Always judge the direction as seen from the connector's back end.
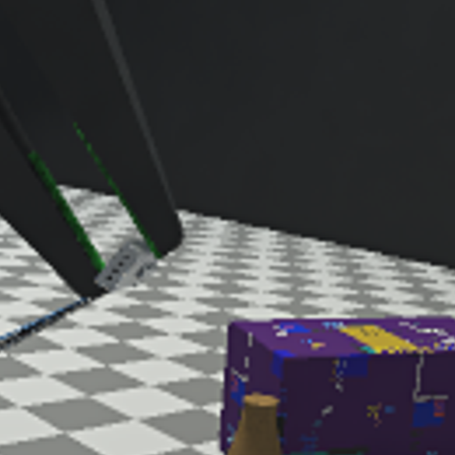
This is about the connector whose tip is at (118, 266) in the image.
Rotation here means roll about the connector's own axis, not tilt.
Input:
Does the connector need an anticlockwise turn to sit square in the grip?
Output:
yes
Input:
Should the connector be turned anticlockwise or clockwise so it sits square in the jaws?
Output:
anticlockwise
